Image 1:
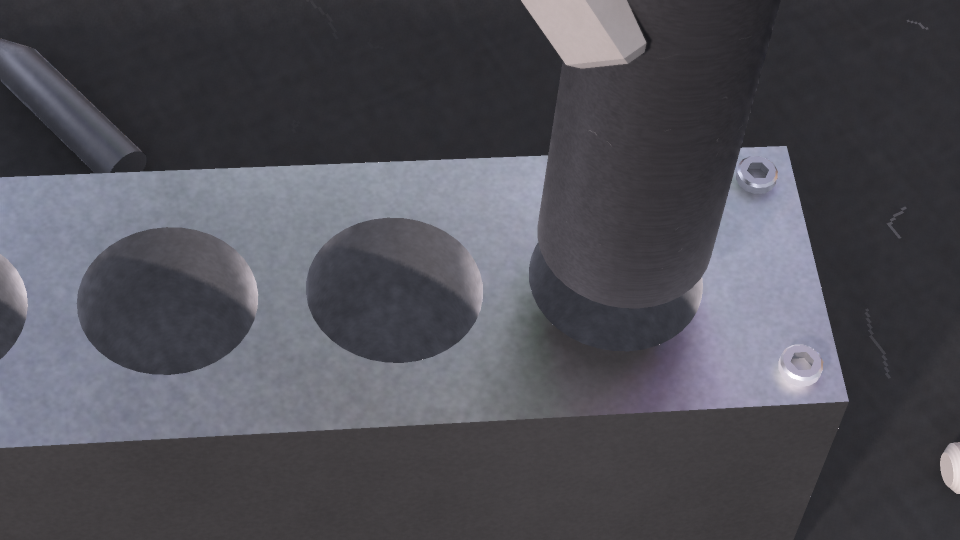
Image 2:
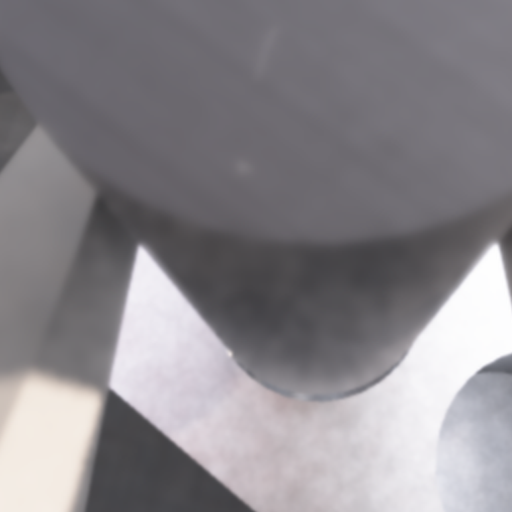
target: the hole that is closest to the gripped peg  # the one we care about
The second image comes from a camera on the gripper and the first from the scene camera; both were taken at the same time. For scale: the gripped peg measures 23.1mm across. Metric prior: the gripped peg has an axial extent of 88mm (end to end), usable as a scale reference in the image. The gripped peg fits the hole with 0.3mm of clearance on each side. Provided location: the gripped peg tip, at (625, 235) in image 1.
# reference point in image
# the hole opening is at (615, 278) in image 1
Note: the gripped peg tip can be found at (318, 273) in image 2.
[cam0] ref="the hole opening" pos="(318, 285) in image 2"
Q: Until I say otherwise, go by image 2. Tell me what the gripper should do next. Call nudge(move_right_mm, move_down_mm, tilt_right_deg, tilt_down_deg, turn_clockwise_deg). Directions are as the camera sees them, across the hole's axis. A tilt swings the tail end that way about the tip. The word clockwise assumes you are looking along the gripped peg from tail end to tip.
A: nudge(0.0, 0.0, 0, 0, 0)
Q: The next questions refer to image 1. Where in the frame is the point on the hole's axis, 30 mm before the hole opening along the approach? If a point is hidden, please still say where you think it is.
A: (645, 137)
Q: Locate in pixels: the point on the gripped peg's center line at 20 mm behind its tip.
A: (645, 139)
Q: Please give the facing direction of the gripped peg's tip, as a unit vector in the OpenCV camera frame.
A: [-0.07, 0.58, 0.81]
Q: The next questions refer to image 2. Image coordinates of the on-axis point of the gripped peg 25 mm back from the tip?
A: (318, 229)
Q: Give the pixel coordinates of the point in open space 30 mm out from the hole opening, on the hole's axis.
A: (318, 238)
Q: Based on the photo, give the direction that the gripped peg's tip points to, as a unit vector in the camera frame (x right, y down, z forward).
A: [0.00, 0.38, 0.92]
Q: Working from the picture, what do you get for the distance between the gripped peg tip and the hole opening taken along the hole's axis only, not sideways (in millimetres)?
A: 9.6
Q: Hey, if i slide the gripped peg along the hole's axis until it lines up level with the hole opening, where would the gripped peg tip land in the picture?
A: (318, 285)
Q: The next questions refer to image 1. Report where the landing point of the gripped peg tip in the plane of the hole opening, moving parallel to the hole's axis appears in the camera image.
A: (616, 278)
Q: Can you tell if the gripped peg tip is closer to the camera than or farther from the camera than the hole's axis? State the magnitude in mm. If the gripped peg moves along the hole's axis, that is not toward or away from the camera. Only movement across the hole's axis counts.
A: 0.0 mm
